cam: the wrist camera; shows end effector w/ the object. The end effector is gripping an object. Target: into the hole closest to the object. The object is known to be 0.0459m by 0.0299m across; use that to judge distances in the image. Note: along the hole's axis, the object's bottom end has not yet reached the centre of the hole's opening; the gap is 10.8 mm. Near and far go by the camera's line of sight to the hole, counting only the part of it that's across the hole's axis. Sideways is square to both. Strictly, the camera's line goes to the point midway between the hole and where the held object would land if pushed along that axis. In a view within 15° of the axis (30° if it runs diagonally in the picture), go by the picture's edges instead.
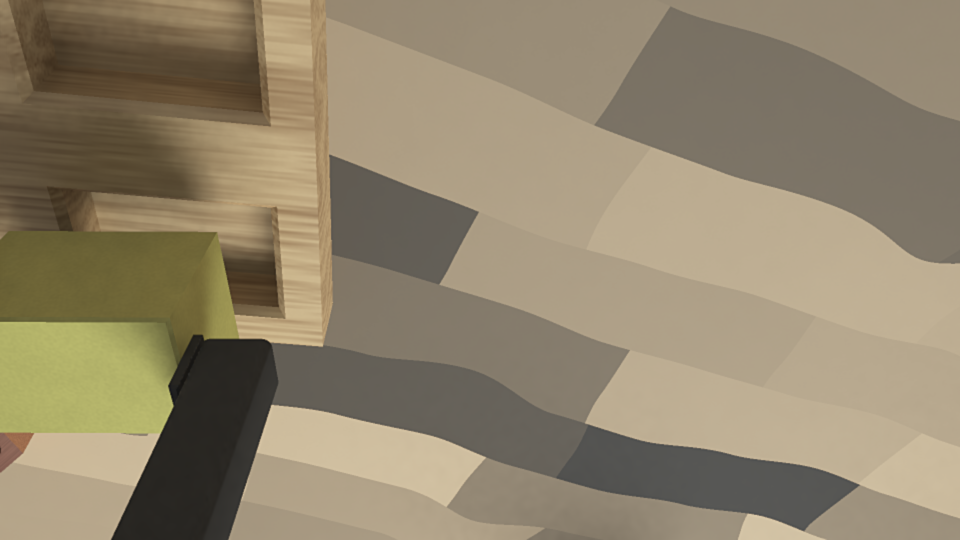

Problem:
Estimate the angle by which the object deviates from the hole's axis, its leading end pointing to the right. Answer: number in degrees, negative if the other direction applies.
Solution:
+3
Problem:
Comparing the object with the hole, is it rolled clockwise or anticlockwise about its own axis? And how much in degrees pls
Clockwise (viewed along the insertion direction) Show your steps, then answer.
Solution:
Across its leading end, its midline runs from (34, 285) to (226, 286)
Matched to the hole, that would run from (31, 277) to (227, 294)
So it's rolled about 6° anticlockwise
Answer: anticlockwise, 6 degrees
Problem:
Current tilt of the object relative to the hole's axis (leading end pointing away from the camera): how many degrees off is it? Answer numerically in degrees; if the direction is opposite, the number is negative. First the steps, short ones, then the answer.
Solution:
Leading end at (130, 285)
30 mm back along its center line: (74, 370)
If it were straight, that would be at (78, 383)
The difference has a component of 9.1 px nearer to the camera
At about 3.15 px/mm, that's 9.1 / 3.15 = 2.9 mm
Its rear end leans asin(2.9 / 30) = 6° that way, so its leading end points further from the camera
Answer: +6
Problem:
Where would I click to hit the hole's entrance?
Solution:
(174, 256)
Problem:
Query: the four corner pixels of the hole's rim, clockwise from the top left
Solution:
(57, 194), (268, 212), (277, 312), (87, 297)
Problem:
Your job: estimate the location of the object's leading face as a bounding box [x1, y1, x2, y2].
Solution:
[14, 232, 237, 335]
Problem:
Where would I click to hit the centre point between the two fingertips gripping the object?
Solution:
(88, 358)
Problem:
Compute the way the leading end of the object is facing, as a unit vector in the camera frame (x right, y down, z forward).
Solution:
[0.01, -0.55, 0.84]
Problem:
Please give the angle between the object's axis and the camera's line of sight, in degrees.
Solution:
41 degrees
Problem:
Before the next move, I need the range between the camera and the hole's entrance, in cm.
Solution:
20.6 cm
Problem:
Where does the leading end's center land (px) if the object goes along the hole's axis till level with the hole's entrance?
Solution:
(146, 256)
